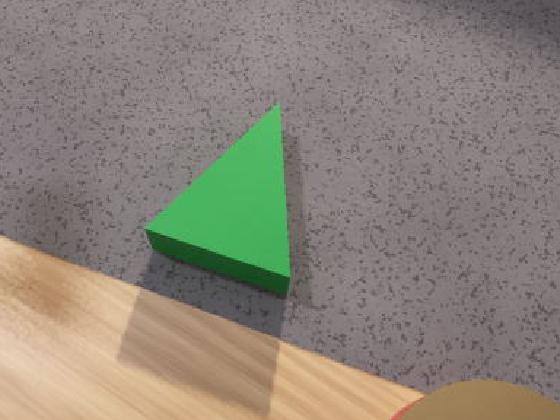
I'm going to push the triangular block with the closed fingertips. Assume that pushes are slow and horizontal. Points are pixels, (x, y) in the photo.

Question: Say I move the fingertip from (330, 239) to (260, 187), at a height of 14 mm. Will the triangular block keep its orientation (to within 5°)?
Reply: No.
